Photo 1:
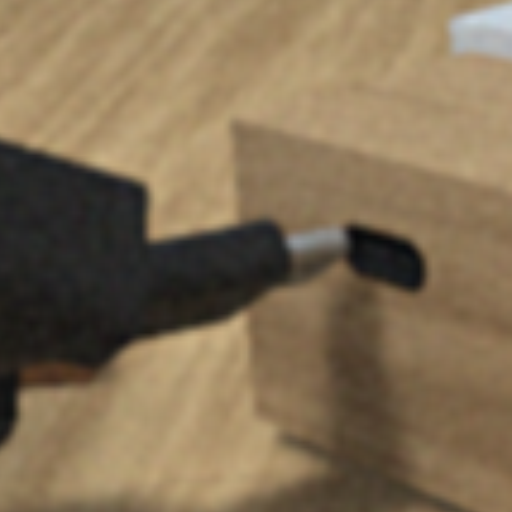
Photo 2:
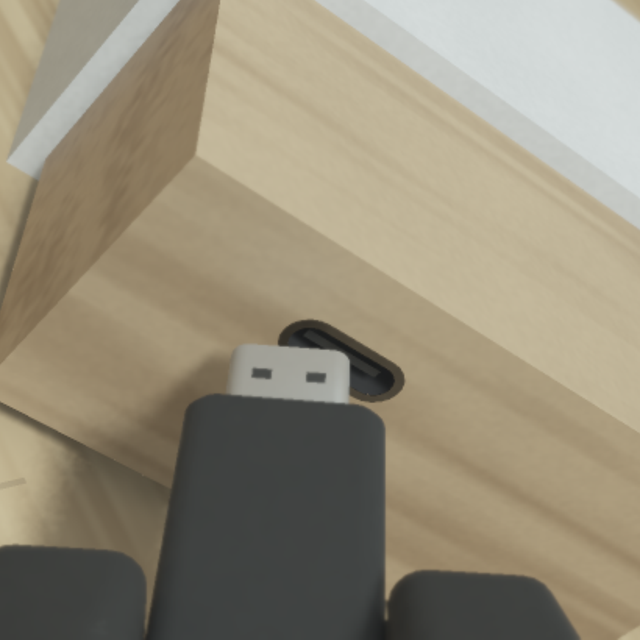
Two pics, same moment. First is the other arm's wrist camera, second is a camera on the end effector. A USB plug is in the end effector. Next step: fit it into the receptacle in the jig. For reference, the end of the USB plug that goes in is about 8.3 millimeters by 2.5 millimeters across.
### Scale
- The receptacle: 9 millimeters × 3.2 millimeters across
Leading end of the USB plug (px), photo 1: (323, 255)
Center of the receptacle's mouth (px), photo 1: (382, 257)
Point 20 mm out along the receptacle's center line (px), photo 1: (182, 327)
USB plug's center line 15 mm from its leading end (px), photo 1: (165, 288)
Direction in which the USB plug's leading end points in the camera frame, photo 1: [0.80, -0.20, 0.57]
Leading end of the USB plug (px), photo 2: (290, 358)
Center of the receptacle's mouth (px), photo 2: (342, 361)
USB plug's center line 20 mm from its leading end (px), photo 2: (271, 576)
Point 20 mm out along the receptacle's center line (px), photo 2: (337, 593)
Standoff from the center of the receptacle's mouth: 2.5 mm
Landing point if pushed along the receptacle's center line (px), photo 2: (292, 334)
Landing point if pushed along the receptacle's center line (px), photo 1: (346, 247)

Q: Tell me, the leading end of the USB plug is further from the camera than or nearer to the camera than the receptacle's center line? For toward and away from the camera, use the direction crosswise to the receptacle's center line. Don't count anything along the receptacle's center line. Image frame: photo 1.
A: Further

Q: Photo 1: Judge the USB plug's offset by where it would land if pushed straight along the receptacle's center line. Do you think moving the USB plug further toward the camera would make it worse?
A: No

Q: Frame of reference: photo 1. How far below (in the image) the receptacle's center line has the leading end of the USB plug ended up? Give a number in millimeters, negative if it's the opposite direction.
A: -1.7

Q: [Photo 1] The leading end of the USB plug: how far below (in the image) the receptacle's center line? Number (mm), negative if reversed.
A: -1.7

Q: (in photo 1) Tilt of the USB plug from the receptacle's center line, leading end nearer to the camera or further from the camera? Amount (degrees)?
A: Nearer, 2°

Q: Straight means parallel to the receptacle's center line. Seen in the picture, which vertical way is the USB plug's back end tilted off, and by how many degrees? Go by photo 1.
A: Up, 6°

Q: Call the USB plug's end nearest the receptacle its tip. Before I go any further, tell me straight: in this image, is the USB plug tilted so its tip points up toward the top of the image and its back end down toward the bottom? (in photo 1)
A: No

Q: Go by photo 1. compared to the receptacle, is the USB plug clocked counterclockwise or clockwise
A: counterclockwise

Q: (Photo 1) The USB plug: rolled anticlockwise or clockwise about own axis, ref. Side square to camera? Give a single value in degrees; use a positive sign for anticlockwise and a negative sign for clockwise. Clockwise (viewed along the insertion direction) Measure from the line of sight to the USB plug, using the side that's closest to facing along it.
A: +15
